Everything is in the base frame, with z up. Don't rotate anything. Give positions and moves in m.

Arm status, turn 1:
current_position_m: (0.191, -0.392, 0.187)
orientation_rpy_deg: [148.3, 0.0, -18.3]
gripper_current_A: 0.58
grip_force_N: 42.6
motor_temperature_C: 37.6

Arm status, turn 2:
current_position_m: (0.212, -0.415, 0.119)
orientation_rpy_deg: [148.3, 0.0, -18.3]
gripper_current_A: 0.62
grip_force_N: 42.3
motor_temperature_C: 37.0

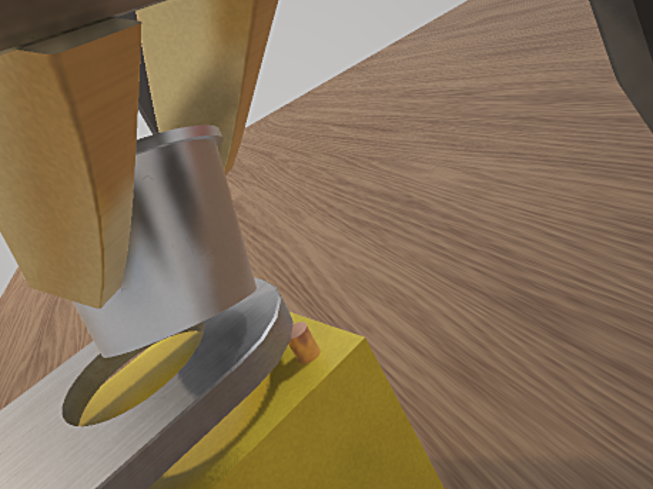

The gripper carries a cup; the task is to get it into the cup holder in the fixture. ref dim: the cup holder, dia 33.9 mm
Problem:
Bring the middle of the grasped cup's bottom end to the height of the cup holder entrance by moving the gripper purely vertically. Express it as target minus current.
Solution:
(0.000, 0.000, -0.008)
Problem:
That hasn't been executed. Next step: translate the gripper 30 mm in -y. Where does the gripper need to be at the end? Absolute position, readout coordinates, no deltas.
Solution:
(0.212, -0.445, 0.119)
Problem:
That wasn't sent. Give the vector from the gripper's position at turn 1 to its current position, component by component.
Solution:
(0.021, -0.023, -0.068)
